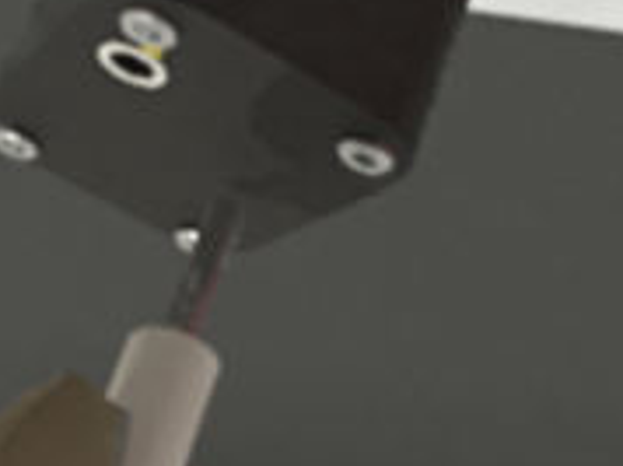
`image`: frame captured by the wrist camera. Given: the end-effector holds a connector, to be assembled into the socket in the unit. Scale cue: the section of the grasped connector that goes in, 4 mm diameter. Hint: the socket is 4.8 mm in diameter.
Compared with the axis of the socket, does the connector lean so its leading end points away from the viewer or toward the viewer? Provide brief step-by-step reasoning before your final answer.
If it were straight, the connector would be seen about 68° from end-on
It's seen about 55° from end-on
Its tail end leans 68 - 55 = 13° toward the viewer, so its leading end points away from the viewer
=> away

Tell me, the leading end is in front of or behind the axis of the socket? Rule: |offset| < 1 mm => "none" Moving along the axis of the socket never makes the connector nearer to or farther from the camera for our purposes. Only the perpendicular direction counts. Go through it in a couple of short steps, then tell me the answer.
Leading end at x=228, y=207, socket at x=132, y=64
Gap along the axis ≈ 2.5 mm
Pushed straight in, it lands at x=237, y=186
Its miss has a component of 68.7 px away from the viewer
Scale that way ≈ 4.2 px/mm
Offset = 68.7 / 4.2 = 16.4 mm
=> behind

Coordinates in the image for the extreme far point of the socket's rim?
x=128, y=75

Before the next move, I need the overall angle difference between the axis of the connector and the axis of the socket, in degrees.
13°
